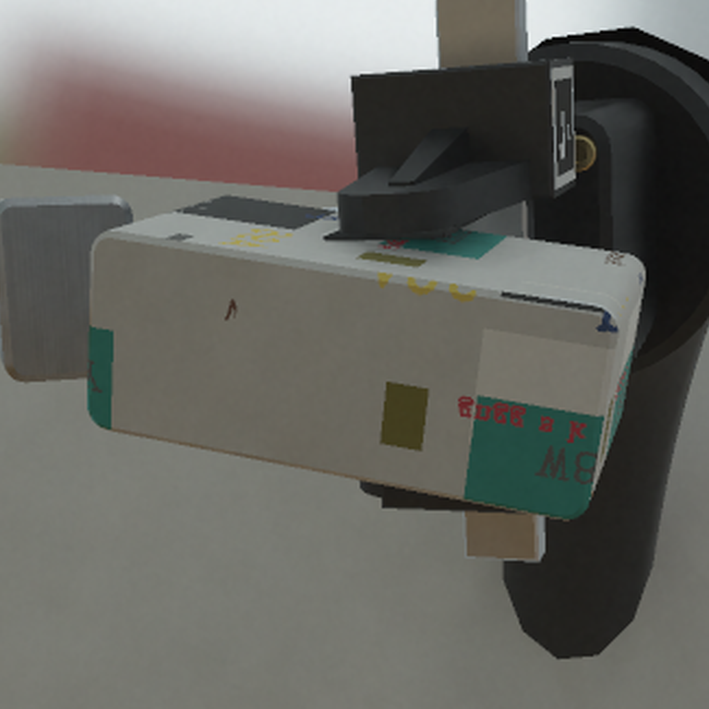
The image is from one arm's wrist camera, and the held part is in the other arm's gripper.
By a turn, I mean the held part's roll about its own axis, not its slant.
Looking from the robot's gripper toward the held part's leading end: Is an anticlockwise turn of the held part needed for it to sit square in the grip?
No
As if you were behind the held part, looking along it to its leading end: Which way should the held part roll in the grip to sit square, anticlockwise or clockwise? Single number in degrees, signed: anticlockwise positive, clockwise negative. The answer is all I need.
-10
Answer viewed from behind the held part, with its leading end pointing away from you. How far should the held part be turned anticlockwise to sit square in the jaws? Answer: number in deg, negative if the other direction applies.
-10
